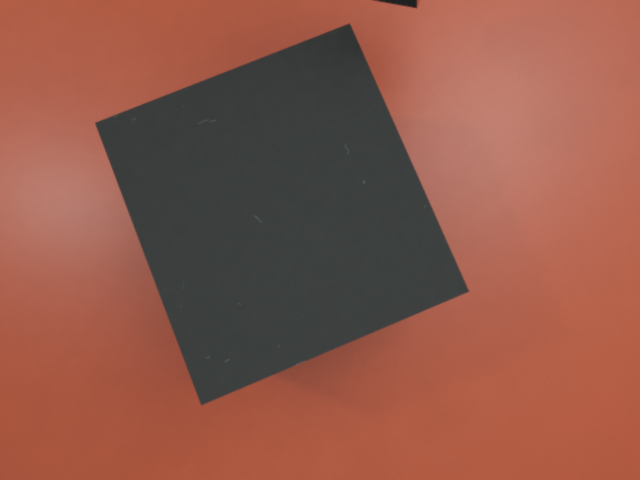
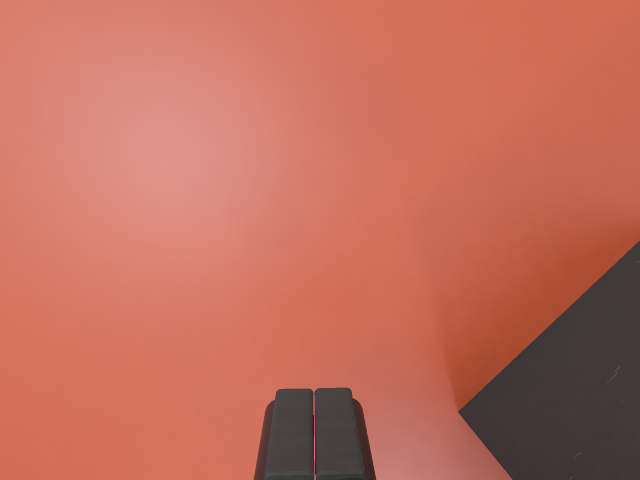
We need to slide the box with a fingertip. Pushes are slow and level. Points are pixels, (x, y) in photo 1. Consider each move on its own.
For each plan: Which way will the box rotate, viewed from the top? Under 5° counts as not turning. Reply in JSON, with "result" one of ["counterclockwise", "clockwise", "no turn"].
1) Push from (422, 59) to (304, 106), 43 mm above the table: {"result": "counterclockwise"}
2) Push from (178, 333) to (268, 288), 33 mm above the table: {"result": "counterclockwise"}
